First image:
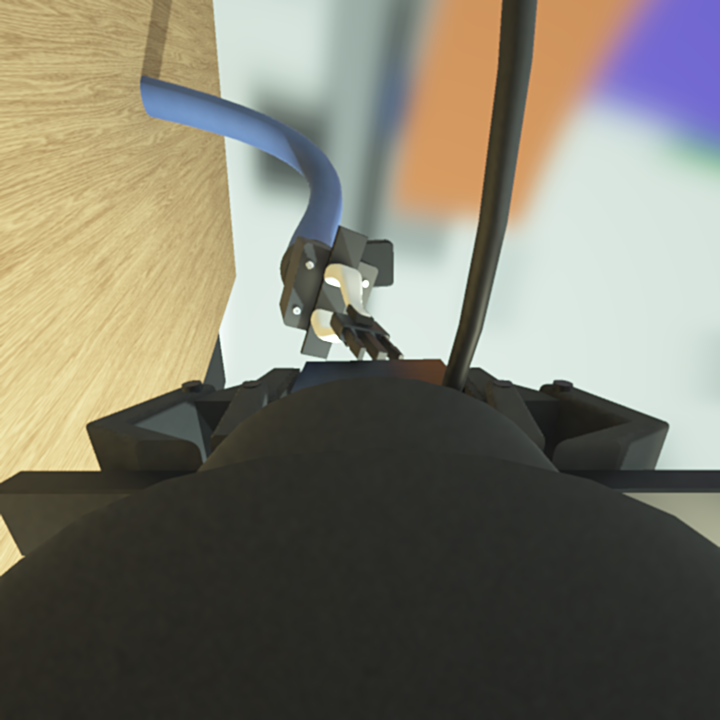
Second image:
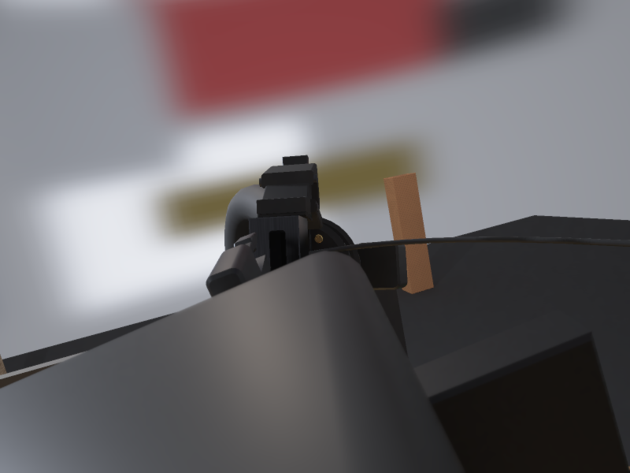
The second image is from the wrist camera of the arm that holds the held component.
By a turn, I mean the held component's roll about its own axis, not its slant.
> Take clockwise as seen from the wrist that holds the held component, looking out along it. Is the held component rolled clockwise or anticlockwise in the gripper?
Clockwise

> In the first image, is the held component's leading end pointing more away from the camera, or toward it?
Toward
